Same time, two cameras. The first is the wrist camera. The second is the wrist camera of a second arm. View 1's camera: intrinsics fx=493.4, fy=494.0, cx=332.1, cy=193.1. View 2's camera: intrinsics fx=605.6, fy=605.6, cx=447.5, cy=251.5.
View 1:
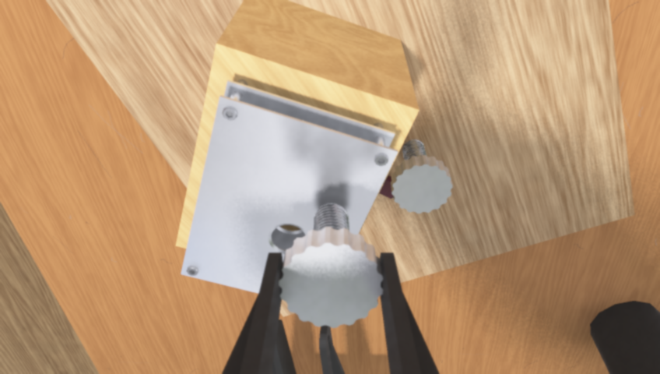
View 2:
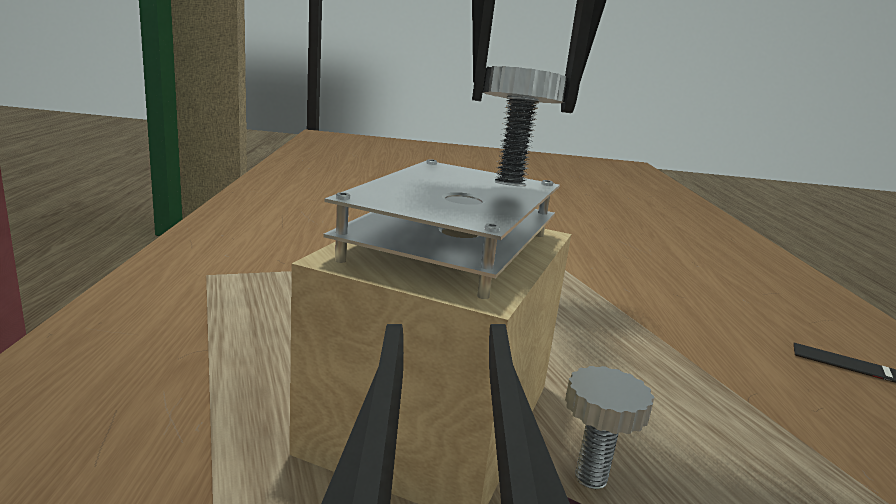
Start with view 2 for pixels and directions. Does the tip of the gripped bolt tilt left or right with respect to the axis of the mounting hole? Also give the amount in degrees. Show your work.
Tip at (510,184)
50 mm back along its center line: (526,76)
If it were straight, that would be at (524,76)
The difference has a component of 1.9 px right
At about 2.2 px/mm, that's 1.9 / 2.2 = 0.9 mm
Its tail end leans asin(0.9 / 50) = 1° that way, so its tip points left
Answer: left, 1°
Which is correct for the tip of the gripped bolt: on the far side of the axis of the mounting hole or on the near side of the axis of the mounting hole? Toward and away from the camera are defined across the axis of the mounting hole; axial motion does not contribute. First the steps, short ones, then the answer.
View 2: tip at (510,184), mounting hole at (463,198)
View 1: tip at (331,217), mounting hole at (288,239)
Let g be the gap along the axis, d the offset away from view 2's camera, and s the offset to the right in view 2
s ≈ 20.5 mm
In view 2 it looks 9.0 mm out along the axis: 0.97 g + 0.25 d - 0.01 s = 9.0
In view 1 it looks -12.4 mm out along the axis: 0.66 g - 0.74 d - 0.09 s = -12.4
Solving: g = 4.7 mm, d = 18.5 mm
Answer: far side
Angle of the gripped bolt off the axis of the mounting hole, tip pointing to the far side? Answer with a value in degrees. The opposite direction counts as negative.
-9
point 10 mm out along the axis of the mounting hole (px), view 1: (286,253)
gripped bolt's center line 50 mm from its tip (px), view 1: (331,284)
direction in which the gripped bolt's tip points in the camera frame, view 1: [0.00, -0.45, 0.89]
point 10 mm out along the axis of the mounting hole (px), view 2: (466,176)
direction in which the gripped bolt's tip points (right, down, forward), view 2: [-0.13, 0.97, 0.19]
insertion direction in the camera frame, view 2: [-0.10, 0.94, 0.34]
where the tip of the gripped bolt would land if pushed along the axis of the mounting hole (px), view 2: (508,193)
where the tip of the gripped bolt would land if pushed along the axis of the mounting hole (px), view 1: (331,211)
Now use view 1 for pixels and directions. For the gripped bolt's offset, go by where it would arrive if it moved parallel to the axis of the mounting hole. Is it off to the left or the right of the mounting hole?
right
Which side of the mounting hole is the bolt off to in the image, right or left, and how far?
Right, 19.2 mm
